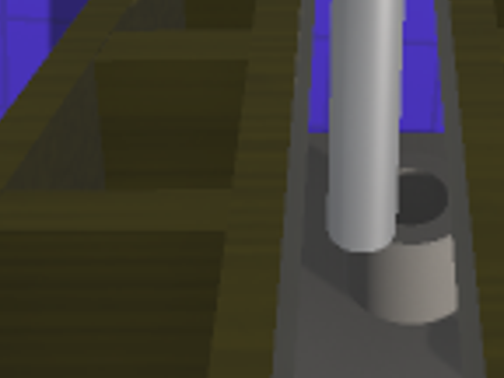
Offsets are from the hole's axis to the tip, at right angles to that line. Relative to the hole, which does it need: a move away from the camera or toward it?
away
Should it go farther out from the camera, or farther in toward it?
Farther out from the camera, 7.2 mm.
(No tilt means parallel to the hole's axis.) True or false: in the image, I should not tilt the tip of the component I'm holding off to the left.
True
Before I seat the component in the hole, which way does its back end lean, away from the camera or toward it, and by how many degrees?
Away from the camera, by 2 degrees.
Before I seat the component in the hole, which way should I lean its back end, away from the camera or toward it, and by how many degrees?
Toward the camera, by 2 degrees.
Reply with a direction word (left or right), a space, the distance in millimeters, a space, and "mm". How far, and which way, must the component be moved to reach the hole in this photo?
right 5.4 mm
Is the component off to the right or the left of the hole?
It's off to the left.
